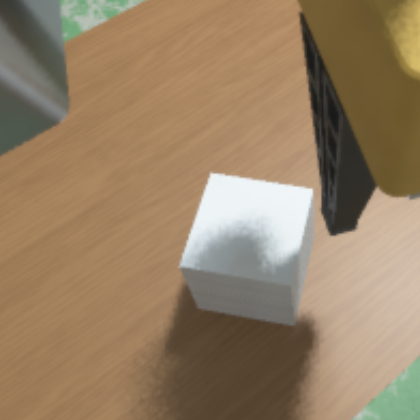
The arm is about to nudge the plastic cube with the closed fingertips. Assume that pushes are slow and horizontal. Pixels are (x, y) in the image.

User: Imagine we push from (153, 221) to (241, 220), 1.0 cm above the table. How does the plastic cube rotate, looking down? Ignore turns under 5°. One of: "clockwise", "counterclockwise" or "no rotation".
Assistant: clockwise
